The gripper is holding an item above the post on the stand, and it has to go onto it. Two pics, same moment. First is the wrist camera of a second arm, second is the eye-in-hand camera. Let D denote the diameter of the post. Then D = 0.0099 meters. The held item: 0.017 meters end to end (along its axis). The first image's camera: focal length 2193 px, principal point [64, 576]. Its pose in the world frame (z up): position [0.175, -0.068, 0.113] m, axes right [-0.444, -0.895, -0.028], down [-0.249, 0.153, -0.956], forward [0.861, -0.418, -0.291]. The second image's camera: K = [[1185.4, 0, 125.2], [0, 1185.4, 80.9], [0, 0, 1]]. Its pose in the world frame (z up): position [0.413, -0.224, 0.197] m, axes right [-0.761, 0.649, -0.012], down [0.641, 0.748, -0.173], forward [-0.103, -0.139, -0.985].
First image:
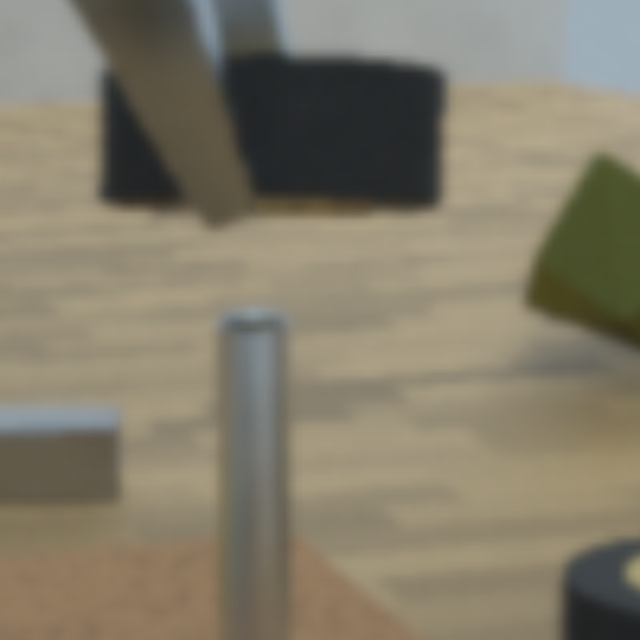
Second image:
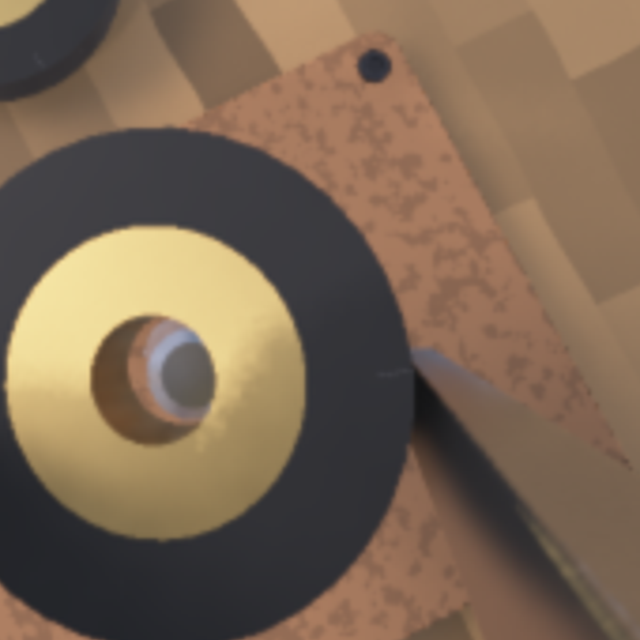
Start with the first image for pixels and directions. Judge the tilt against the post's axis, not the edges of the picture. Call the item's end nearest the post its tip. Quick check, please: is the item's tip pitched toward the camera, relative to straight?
Yes

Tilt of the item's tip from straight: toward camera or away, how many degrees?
Toward, 10.9°

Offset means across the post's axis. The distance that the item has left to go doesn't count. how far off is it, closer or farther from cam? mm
farther, 1 mm
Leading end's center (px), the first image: [268, 207]
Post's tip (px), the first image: [253, 313]
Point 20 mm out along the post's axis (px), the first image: [253, 156]
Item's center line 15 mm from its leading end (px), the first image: [272, 87]
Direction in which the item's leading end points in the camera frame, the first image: [-0.02, 0.99, 0.11]
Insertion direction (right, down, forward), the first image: [0.03, 0.96, 0.29]
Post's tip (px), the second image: [193, 375]
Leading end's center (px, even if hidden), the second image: [182, 366]
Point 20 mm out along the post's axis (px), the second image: [202, 390]
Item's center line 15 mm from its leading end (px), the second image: [155, 378]
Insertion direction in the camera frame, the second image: [0.01, 0.17, 0.98]
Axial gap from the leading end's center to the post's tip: 13 mm
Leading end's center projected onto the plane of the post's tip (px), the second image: [178, 358]
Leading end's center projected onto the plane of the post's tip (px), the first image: [269, 311]

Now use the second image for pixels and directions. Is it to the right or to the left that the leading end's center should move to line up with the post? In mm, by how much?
Right, 2 mm
